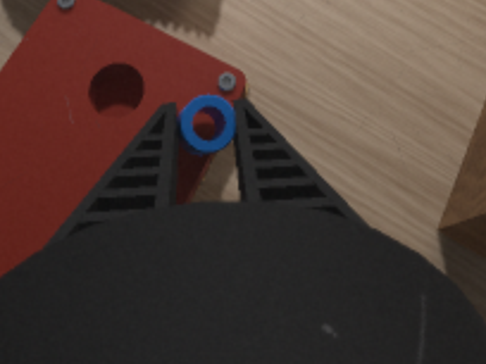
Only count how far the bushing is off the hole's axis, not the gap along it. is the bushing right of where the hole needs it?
yes
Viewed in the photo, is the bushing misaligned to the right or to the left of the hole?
Right
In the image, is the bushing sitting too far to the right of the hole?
Yes
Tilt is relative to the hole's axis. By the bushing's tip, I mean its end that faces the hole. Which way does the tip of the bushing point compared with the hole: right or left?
Left
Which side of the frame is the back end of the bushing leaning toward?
Right
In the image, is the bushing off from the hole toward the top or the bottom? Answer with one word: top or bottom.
bottom
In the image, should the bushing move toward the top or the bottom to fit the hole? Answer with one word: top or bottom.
top
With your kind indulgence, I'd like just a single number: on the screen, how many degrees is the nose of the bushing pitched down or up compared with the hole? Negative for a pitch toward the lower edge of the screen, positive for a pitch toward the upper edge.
+6°
